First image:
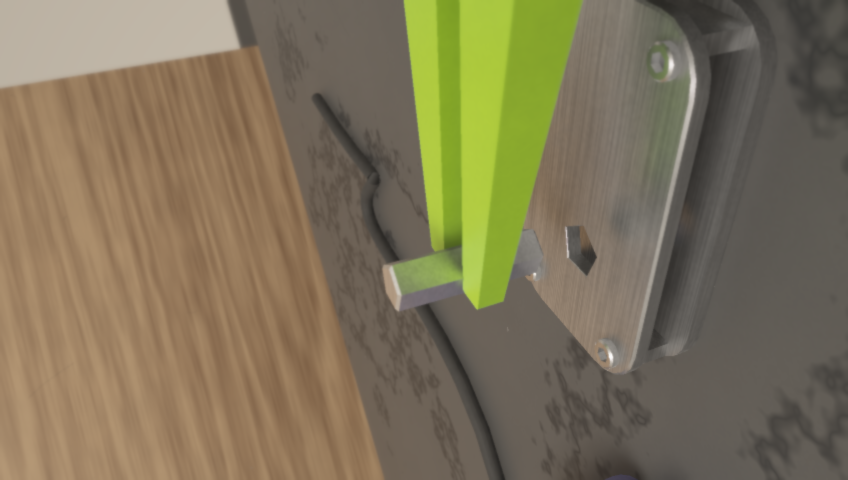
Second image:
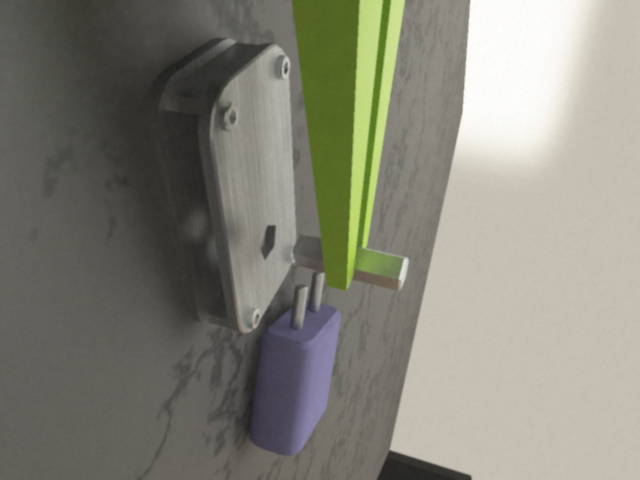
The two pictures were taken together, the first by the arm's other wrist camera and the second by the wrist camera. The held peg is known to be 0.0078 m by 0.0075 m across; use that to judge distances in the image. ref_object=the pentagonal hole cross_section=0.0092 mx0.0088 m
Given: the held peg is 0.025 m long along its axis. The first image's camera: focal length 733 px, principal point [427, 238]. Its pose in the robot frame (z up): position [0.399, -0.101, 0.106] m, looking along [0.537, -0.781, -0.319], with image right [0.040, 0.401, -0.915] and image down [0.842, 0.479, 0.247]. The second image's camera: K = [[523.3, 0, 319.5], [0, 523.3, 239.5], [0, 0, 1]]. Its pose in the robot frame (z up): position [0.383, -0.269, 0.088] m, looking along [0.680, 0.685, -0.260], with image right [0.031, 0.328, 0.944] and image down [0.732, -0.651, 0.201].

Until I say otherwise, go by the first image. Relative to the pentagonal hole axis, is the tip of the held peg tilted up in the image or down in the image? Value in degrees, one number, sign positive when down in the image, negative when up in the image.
1

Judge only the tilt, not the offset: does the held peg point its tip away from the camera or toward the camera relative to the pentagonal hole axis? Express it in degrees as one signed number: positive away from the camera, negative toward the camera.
-1
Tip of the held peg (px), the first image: [533, 248]
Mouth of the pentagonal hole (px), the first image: [579, 248]
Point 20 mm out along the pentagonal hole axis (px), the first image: [473, 280]
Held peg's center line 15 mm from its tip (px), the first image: [450, 270]
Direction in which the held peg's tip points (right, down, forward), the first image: [0.93, -0.23, 0.30]
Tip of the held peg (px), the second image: [297, 247]
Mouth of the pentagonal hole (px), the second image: [268, 241]
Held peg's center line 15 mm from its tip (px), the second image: [359, 262]
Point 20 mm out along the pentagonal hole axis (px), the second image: [348, 259]
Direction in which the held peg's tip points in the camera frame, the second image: [-0.94, -0.22, 0.28]
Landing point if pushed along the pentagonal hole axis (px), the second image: [265, 240]
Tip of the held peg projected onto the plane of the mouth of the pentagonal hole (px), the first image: [575, 235]
